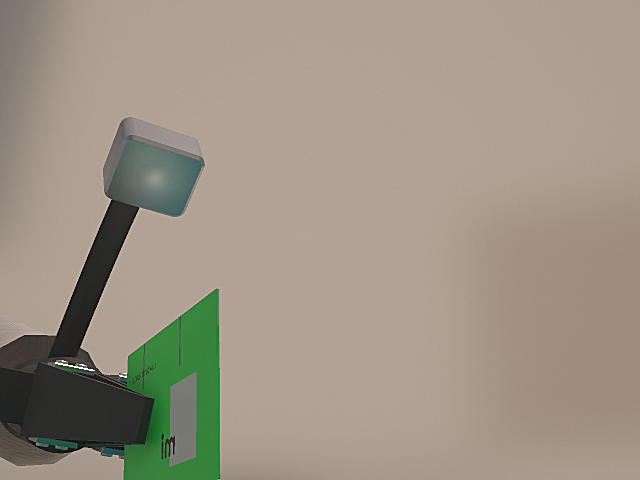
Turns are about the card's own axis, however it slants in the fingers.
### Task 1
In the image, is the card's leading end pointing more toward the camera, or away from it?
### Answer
Toward
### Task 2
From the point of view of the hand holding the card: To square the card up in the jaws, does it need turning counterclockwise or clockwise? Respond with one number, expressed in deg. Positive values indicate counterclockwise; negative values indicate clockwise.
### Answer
7
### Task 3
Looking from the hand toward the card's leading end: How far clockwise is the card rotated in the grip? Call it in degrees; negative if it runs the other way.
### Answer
7
